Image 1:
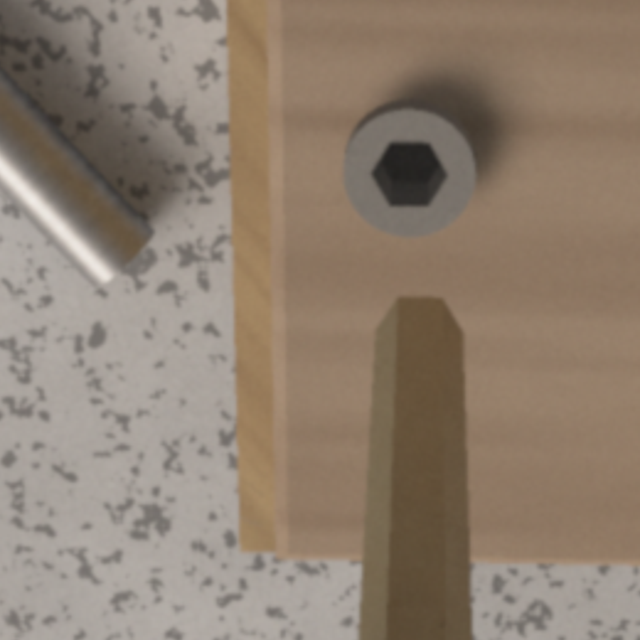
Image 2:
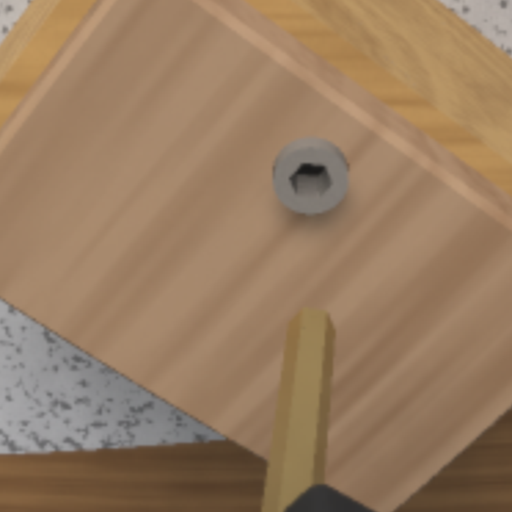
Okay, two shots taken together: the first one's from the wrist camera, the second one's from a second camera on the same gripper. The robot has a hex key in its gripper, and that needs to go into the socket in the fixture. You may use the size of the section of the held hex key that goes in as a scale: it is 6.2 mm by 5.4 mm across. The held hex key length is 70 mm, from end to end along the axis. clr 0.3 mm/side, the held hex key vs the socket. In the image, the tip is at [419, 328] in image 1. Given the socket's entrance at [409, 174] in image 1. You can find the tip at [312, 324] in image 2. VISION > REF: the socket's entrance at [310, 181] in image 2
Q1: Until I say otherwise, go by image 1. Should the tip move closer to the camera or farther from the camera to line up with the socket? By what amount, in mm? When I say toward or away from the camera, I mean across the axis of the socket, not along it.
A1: 0.2 mm farther
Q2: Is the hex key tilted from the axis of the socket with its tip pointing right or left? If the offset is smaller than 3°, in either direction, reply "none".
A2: none
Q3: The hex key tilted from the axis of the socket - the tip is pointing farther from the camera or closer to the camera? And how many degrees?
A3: 5° closer
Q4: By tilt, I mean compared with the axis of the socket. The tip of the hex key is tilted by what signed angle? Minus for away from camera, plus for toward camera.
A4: +5°
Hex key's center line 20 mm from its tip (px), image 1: [417, 478]
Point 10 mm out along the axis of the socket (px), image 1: [407, 210]
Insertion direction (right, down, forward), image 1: [-0.04, -0.42, 0.91]
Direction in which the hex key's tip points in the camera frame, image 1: [-0.04, -0.50, 0.86]
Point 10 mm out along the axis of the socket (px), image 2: [312, 213]
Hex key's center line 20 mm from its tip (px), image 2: [302, 416]
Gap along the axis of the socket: 36.8 mm
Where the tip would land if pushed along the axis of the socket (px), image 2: [306, 187]
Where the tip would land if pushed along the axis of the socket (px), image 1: [423, 172]
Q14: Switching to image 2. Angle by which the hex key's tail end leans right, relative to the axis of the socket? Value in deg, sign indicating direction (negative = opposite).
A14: -4
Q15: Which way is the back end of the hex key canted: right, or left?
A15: It's canted left.
